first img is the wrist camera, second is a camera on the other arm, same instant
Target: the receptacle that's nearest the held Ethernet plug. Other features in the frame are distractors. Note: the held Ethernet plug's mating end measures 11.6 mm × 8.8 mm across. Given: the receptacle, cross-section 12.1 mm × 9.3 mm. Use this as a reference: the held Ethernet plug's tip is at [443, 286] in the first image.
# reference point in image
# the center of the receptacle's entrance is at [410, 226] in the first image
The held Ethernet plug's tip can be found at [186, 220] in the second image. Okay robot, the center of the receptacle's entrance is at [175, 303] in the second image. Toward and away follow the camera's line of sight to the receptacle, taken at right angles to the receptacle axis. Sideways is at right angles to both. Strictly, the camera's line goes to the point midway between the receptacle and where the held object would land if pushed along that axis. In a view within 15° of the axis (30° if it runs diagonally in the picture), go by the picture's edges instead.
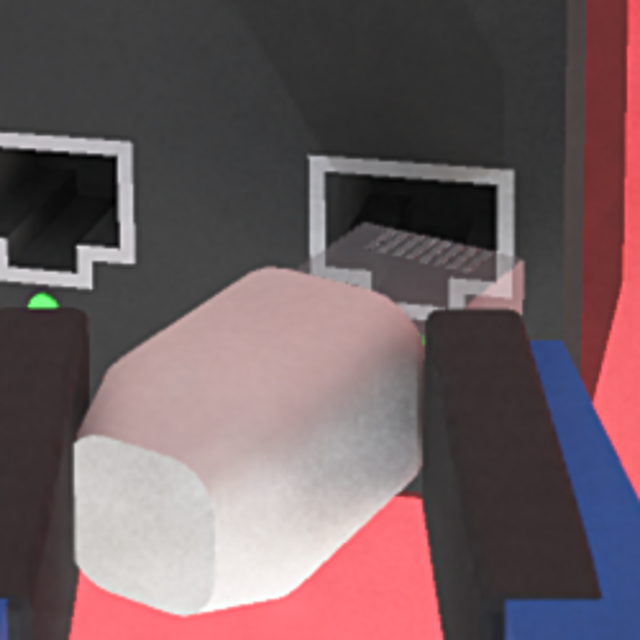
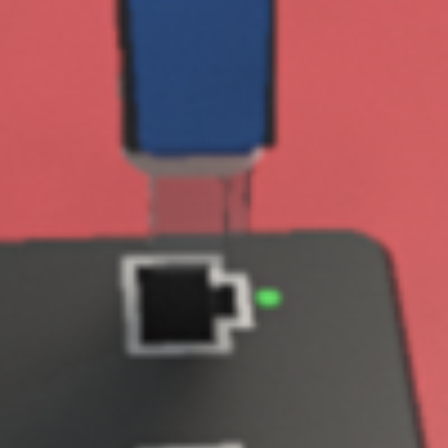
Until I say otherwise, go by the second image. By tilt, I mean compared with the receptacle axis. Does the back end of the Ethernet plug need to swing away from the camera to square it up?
Yes
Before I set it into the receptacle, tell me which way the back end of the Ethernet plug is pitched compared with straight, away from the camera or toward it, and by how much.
Toward the camera by 16°
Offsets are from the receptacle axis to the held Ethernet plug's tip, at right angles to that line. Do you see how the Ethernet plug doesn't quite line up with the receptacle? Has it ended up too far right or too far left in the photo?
It's ended up too far right.
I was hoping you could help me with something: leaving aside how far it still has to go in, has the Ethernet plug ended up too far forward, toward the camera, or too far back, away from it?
back
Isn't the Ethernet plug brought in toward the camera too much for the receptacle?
No
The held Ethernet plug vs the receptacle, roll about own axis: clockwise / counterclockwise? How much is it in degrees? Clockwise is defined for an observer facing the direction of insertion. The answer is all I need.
1° clockwise
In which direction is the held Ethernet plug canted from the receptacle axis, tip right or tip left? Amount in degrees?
1° left
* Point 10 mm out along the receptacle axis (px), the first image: [380, 282]
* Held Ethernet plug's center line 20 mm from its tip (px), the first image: [287, 408]
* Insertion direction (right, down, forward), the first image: [0.26, -0.20, 0.94]
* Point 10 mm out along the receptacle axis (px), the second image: [175, 217]
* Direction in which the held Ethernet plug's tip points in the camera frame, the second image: [-0.05, 0.59, 0.81]
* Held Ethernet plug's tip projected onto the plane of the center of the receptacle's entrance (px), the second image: [186, 279]
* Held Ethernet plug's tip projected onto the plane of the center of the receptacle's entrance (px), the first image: [461, 246]
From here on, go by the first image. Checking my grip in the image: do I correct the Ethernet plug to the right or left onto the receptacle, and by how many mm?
Left, 4 mm
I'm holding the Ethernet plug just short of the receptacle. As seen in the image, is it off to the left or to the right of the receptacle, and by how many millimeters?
To the right, 4 mm
